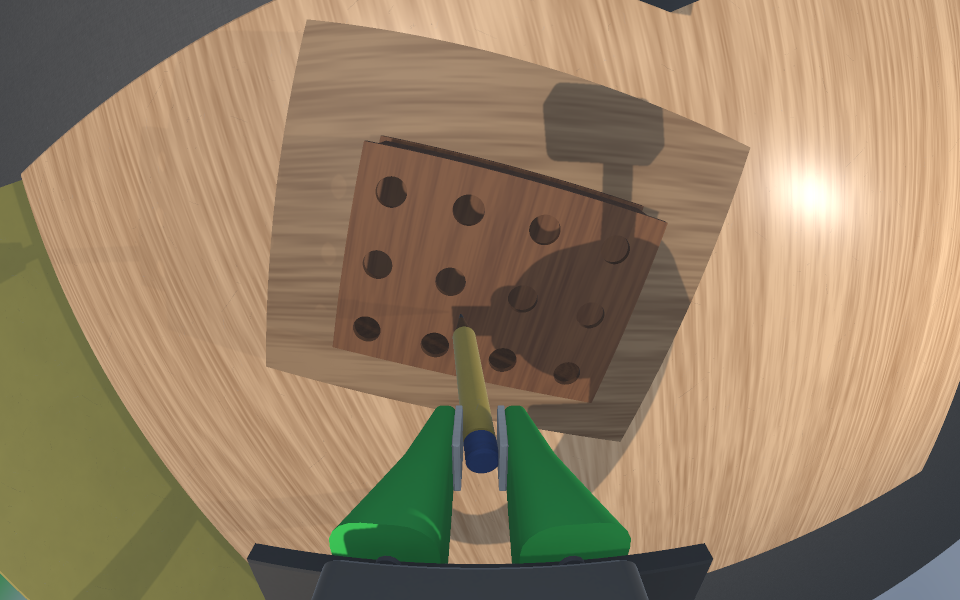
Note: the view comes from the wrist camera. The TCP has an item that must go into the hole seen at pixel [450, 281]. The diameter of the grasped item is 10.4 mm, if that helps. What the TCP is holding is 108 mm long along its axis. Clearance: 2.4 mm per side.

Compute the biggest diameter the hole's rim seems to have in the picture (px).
31 px

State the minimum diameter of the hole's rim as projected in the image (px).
28 px

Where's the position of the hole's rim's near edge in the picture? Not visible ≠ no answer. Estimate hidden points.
[452, 267]

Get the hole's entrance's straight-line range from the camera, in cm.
22.2 cm

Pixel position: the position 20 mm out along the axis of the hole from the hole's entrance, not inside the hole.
[447, 298]

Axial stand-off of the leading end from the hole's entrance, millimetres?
3.2 mm

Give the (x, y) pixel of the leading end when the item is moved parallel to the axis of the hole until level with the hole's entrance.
[461, 312]

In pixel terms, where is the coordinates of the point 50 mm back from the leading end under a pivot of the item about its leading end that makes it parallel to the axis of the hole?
[456, 369]

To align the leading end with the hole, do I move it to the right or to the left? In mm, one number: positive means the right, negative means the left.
-7.1

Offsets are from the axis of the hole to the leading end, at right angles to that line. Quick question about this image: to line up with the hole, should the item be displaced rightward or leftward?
It should be displaced leftward.

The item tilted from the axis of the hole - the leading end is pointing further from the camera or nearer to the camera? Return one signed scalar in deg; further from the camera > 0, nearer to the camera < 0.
3

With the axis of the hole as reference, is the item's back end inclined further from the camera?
No

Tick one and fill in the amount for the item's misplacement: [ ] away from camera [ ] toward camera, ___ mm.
Away from camera, 15.9 mm
